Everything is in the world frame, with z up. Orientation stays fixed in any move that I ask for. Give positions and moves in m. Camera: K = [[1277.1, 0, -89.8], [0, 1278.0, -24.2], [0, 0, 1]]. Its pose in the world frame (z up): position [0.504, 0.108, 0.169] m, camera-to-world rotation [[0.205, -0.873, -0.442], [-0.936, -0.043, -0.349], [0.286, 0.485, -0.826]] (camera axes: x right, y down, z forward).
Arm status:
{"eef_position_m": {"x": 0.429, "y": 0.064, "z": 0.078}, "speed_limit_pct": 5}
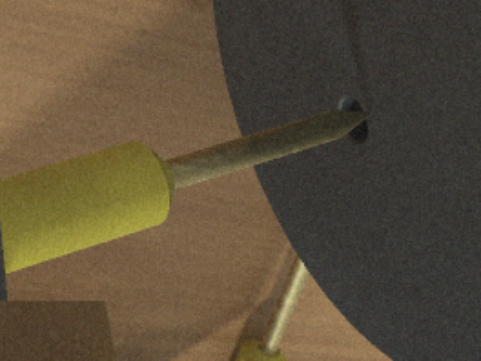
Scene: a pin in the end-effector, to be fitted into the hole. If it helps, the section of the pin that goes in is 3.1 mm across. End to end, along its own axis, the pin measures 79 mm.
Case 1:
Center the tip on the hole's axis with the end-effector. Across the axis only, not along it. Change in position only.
{"x": -0.003, "y": -0.001, "z": -0.003}
